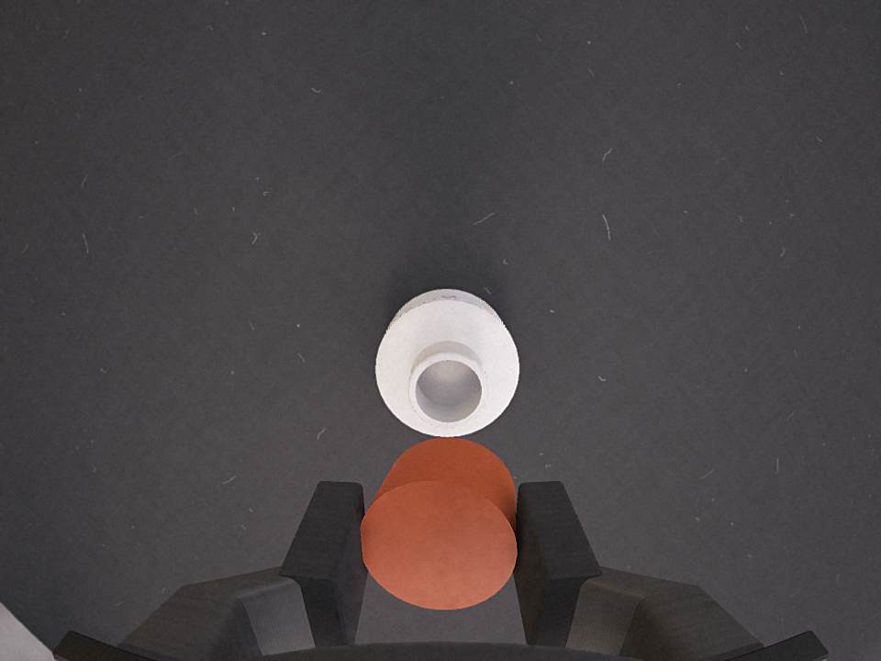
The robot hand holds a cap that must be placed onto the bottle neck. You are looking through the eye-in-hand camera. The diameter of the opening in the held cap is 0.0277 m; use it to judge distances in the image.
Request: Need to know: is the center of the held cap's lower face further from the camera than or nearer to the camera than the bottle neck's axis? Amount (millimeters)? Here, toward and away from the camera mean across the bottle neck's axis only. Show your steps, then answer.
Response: Leading end at (450, 497), bottle neck at (448, 392)
Gap along the axis ≈ 42.6 mm
Pushed straight on, it lands at (447, 425)
Its miss has a component of 32.9 px further from the camera
Scale that way ≈ 2.89 px/mm
Offset = 32.9 / 2.89 = 11.4 mm
So: 11.4 mm further

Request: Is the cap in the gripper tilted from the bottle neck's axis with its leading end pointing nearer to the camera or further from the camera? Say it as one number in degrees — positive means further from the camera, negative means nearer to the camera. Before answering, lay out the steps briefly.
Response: Leading end at (450, 497)
20 mm back along its center line: (438, 541)
If it were straight, that would be at (451, 549)
The difference has a component of 7.4 px nearer to the camera
At about 3.7 px/mm, that's 7.4 / 3.7 = 2.0 mm
Its back end leans asin(2.0 / 20) = 6° that way, so its leading end points further from the camera
So: 6

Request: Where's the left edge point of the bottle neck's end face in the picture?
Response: (409, 393)

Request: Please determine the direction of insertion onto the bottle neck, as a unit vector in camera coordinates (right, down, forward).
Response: [0.00, -0.22, 0.98]

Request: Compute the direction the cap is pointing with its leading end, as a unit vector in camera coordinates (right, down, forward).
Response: [0.13, -0.13, 0.98]

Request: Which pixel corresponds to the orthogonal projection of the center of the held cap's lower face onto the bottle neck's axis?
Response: (451, 455)

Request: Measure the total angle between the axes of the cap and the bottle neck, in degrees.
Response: 9
